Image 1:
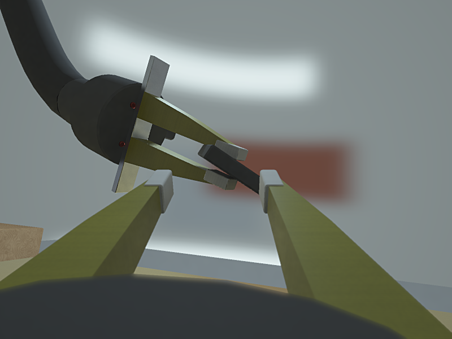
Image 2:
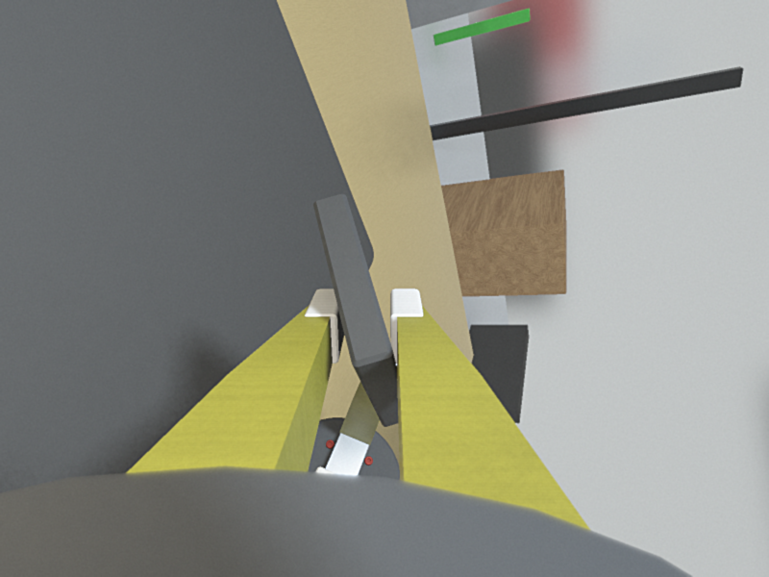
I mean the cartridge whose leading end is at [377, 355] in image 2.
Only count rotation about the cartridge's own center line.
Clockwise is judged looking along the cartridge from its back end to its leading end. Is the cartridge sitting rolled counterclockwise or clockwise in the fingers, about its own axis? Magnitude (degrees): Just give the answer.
15 degrees counterclockwise
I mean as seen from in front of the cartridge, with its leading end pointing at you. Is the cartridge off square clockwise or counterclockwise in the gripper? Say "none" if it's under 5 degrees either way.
clockwise
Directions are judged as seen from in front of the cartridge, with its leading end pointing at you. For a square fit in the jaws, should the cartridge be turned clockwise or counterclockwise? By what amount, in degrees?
15 degrees counterclockwise
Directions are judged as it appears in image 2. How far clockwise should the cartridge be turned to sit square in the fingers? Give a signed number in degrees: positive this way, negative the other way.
15
